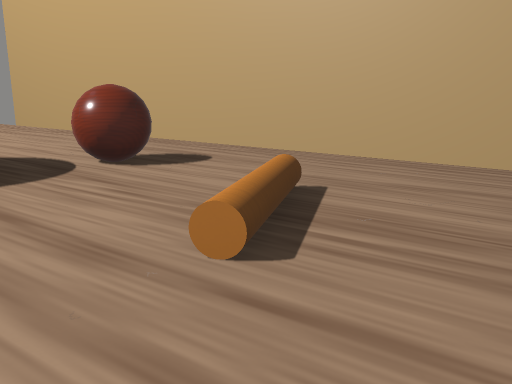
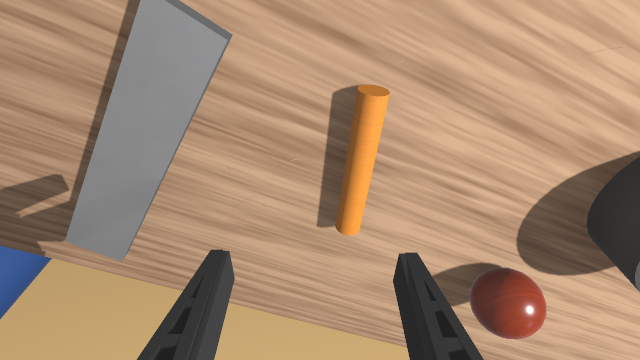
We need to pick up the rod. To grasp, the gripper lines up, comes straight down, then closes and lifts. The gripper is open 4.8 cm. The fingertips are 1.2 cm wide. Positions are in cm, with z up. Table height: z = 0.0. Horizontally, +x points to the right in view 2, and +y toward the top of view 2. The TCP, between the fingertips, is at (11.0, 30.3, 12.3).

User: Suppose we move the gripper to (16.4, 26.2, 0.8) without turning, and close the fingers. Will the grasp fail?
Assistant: Yes.

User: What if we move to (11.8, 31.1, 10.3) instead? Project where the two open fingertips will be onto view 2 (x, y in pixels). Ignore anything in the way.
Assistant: (268, 200) and (414, 202)

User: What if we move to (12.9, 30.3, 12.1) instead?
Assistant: (299, 258) and (459, 260)

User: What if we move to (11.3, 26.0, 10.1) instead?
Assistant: (267, 292) and (381, 293)

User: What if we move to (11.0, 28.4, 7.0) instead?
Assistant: (264, 201) and (369, 203)

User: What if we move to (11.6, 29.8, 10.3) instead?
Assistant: (263, 229) and (399, 231)

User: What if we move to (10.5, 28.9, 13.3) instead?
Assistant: (215, 323) and (378, 325)

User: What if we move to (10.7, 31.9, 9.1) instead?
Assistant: (237, 160) and (375, 163)
